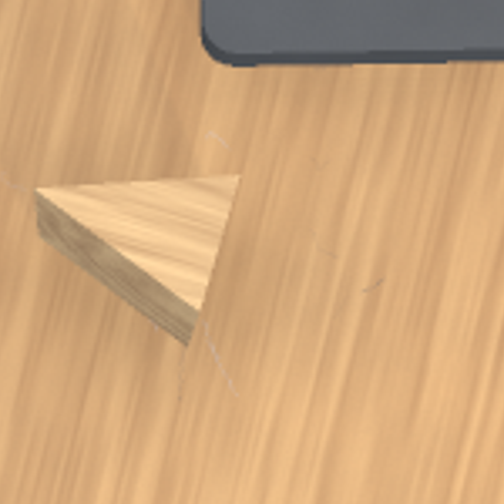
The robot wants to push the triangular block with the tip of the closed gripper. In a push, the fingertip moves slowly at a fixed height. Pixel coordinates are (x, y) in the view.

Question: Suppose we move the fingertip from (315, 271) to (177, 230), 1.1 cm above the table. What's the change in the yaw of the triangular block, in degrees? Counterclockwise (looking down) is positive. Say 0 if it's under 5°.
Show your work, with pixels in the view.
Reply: In the view, it goes mostly left.
The center of mass is at (153, 248). Projected to the push's height, it's at (152, 258).
The push's line passes above the center of mass.
Pushing left, above the center of mass, turns it counterclockwise.
Answer: 48
